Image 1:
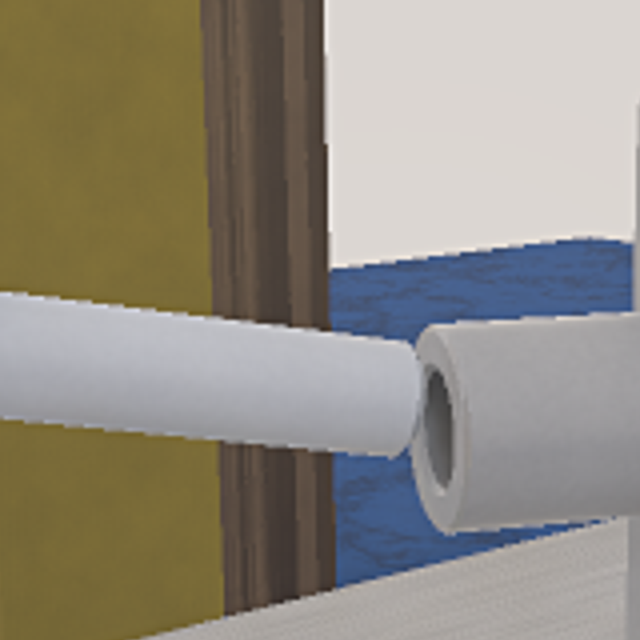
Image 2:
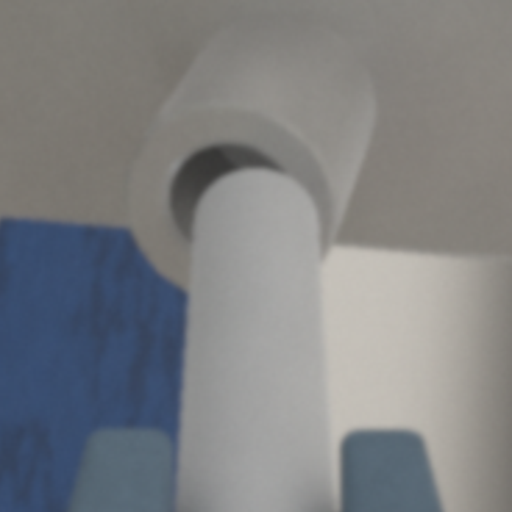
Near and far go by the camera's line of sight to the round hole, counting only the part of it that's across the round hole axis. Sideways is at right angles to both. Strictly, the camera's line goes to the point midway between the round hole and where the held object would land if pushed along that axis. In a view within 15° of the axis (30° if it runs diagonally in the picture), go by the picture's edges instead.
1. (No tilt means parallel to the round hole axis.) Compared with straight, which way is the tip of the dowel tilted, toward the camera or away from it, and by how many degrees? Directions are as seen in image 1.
Away from the camera, 7°

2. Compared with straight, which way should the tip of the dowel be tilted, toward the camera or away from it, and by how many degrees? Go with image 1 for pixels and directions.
Toward the camera, 7°

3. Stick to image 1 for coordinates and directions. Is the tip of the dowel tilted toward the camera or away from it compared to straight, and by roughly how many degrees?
Away from the camera, 7°

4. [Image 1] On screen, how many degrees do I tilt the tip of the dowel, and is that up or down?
10°, up

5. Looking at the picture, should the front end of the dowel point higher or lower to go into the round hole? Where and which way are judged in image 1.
higher

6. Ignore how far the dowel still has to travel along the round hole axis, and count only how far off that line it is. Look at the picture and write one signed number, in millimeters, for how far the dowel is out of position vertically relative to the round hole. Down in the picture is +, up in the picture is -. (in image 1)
-2.5 mm
